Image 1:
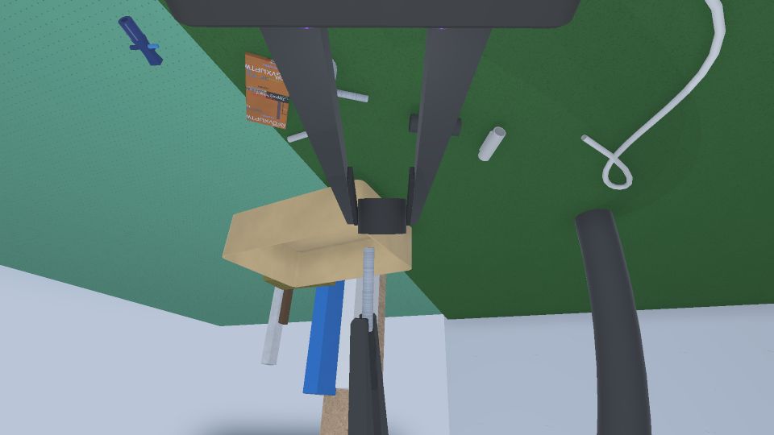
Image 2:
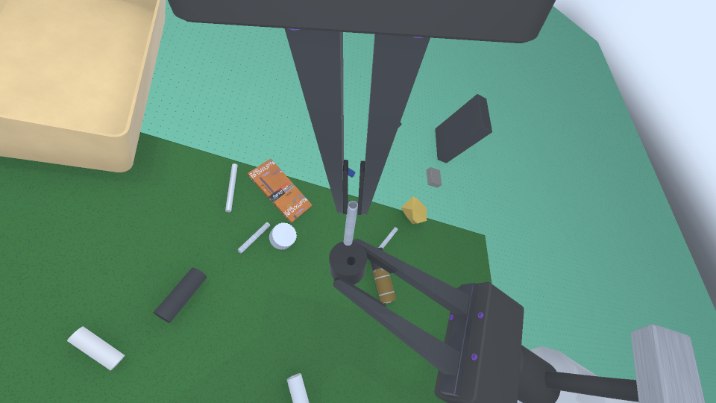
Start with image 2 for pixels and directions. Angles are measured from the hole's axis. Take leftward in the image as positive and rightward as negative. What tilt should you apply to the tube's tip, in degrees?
-3°
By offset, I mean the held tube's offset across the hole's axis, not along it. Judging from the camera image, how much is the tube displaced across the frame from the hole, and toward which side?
2.6 mm toward the left
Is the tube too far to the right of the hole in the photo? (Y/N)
N
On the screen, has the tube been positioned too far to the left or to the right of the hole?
It has been positioned too far to the left.
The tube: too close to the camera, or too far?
Too far
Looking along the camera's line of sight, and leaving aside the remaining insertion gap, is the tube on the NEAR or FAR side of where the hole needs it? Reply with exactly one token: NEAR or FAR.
FAR
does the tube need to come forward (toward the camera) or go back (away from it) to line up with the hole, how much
forward, 10.9 mm
